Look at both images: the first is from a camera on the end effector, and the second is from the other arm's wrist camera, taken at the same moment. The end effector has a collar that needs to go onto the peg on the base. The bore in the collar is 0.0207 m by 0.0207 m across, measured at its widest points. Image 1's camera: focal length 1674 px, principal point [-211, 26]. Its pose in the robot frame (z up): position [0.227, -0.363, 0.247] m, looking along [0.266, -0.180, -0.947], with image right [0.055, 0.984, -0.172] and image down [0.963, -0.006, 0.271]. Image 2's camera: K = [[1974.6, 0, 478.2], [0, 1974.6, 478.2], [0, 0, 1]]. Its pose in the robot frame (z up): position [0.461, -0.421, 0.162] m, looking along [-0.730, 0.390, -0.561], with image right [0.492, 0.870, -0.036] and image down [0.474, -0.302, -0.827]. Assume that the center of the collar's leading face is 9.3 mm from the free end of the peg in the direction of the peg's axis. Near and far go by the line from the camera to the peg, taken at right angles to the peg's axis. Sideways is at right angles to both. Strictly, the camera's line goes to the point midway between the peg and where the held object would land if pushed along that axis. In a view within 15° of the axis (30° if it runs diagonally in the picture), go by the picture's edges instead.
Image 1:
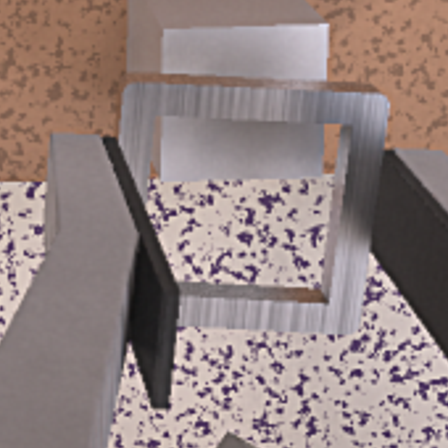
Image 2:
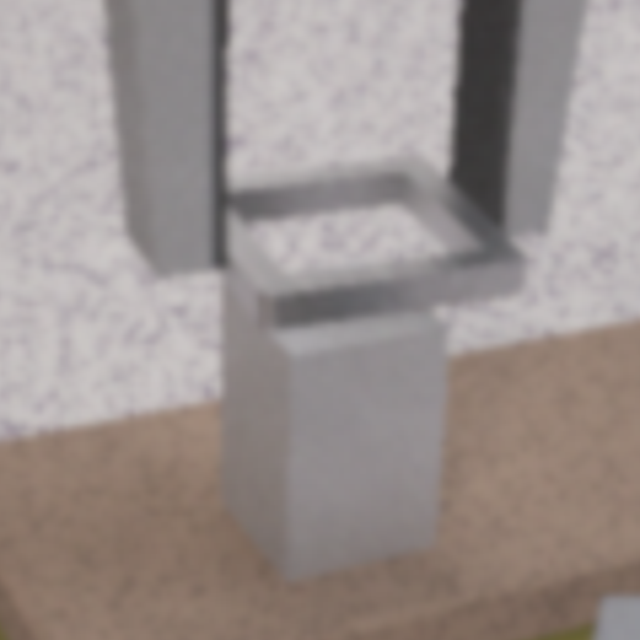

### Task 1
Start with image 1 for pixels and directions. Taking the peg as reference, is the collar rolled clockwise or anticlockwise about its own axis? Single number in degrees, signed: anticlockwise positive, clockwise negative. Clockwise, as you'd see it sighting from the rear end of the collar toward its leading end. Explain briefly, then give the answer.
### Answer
Across its leading end, its midline runs from [108, 190] to [364, 203]
Matched to the peg, that would run from [108, 199] to [365, 194]
So it's rolled about 4° clockwise
Answer: -4
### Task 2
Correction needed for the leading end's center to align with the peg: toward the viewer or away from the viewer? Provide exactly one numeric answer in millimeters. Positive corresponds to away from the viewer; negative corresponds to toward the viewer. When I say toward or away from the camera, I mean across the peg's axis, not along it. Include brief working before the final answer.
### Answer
Image 1: leading end at [235, 197], peg at [243, 104]
Image 2: leading end at [347, 256], peg at [334, 304]
Let g be the gap along the axis, d the offset away from image 1's camera, and s the offset to the right in image 1
s ≈ -6.0 mm
In image 1 it looks 8.1 mm out along the axis: 0.37 g + 0.93 d + 0.04 s = 8.1
In image 2 it looks 4.9 mm out along the axis: 0.9 g - 0.24 d + 0.36 s = 4.9
Solving: g = 9.3 mm, d = 5.3 mm
Answer: -5.3
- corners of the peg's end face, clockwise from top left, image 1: [162, 29], [328, 24], [322, 178], [160, 182]
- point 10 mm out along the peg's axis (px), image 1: [262, 133]
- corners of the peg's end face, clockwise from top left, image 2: [221, 282], [372, 257], [450, 326], [291, 355]
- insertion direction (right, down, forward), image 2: [-0.07, 0.86, 0.51]
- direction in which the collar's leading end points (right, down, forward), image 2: [-0.06, 0.85, 0.52]
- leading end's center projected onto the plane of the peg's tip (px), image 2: [343, 338]
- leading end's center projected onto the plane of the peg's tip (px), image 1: [219, 167]
